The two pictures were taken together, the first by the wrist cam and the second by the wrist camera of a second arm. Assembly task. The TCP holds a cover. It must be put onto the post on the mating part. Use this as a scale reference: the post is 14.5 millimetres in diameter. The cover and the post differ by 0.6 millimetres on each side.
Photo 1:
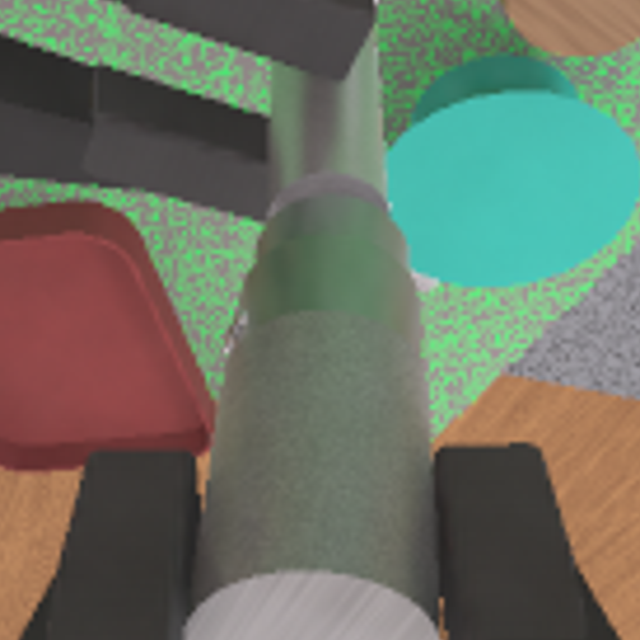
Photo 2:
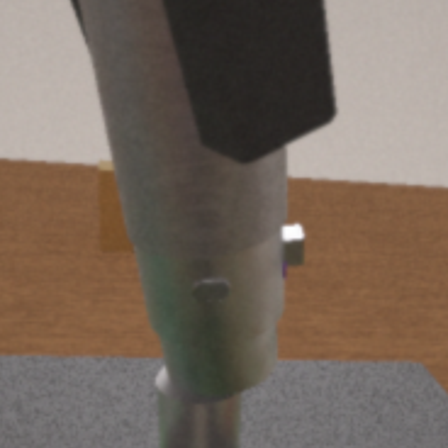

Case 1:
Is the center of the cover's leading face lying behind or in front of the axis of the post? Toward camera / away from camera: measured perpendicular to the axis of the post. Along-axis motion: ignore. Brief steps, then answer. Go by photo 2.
Photo 2: leading end at [221, 361], post at [199, 379]
Photo 1: leading end at [332, 259], post at [329, 221]
Let g be the gap along the axis, d the offset away from photo 2's camera, and s the offset to the right in photo 2
s ≈ 3.5 mm
In photo 2 it looks 3.0 mm out along the axis: 0.85 g + 0.52 d - 0.01 s = 3.0
In photo 1 it looks 0.3 mm across the axis (right is positive): 0.89 d - 0.45 s = 0.3
Solving: g = 2.3 mm, d = 2.1 mm
Final answer: behind
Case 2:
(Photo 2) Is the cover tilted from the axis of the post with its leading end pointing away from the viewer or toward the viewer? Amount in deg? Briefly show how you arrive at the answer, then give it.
If it were straight, the cover would be seen about 60° from end-on
It's seen about 54° from end-on
Its back end leans 60 - 54 = 6° toward the viewer, so its leading end points away from the viewer
Final answer: away, 6°
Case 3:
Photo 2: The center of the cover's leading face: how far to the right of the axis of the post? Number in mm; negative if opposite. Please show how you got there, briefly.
Leading end at [221, 361], post at [199, 379]
Gap along the axis ≈ 2.3 mm
Pushed straight on, it lands at [220, 373]
Its miss has a component of 21.1 px to the right
Scale that way ≈ 6.0 px/mm
Offset = 21.1 / 6.0 = 3.5 mm
Final answer: +3.5
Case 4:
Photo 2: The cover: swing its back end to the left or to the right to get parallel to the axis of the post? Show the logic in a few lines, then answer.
Leading end at [221, 361]
30 mm back along its center line: [201, 171]
If it were straight, that would be at [226, 162]
The difference has a component of 25.2 px to the left
At about 7.62 px/mm, that's 25.2 / 7.62 = 3.3 mm
Its back end leans asin(3.3 / 30) = 6° that way, so its leading end points to the right
Final answer: right
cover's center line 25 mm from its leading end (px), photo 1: [325, 401]
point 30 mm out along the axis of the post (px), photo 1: [334, 422]
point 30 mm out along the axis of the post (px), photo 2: [199, 185]
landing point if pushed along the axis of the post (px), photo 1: [331, 246]
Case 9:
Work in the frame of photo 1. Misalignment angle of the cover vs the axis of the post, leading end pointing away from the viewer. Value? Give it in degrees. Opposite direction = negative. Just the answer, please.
+9
